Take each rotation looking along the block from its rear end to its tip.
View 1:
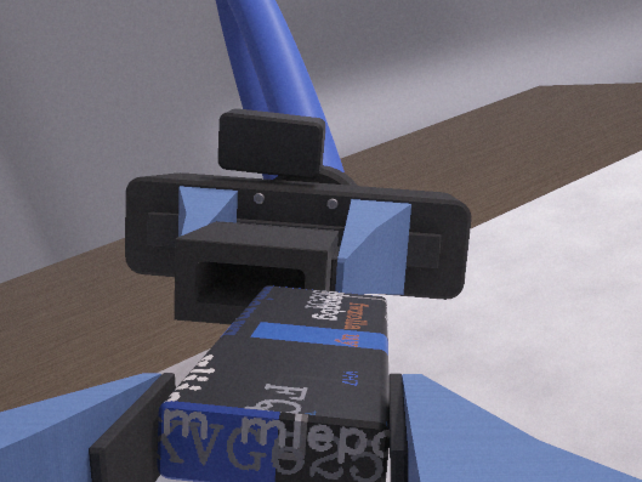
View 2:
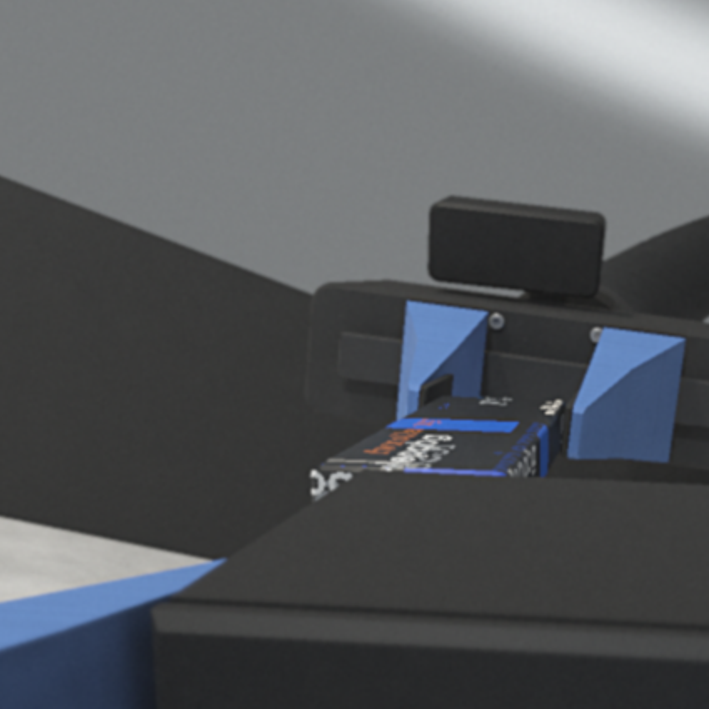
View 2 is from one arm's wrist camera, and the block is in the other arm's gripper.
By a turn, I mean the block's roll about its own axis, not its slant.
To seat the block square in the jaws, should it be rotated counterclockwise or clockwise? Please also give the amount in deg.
counterclockwise, 6°
